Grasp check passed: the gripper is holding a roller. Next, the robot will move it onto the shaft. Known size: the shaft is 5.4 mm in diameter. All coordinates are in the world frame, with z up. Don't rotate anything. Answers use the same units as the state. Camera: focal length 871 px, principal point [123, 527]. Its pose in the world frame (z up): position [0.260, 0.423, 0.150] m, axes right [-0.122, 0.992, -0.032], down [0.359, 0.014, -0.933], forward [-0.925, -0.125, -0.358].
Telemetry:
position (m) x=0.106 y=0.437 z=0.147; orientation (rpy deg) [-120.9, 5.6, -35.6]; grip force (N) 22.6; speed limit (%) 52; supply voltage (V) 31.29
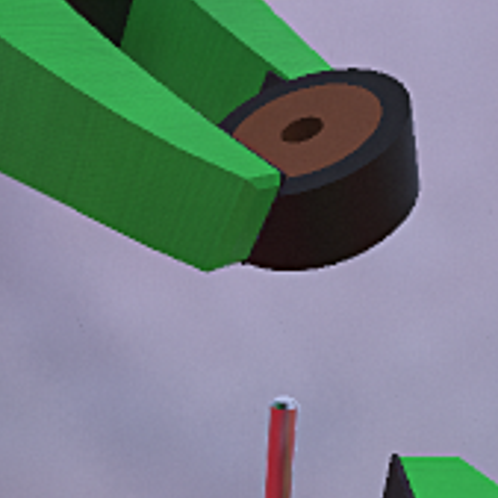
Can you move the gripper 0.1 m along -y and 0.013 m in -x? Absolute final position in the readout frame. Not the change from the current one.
x=0.093 y=0.337 z=0.147
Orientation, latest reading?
[-120.9, 5.6, -35.6]
